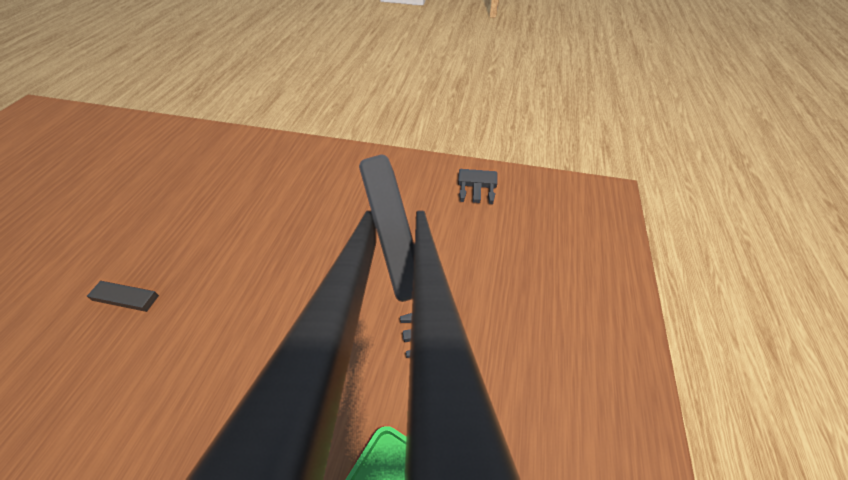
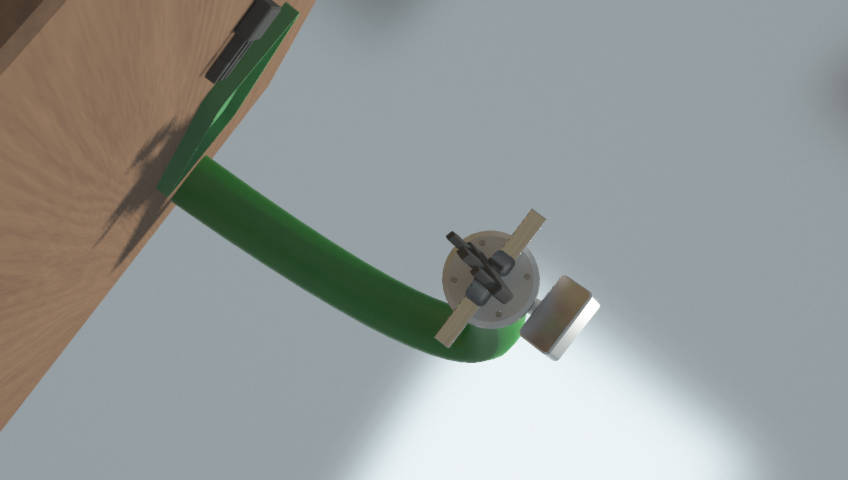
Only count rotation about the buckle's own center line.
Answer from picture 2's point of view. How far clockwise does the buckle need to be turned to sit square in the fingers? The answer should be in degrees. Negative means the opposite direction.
-16
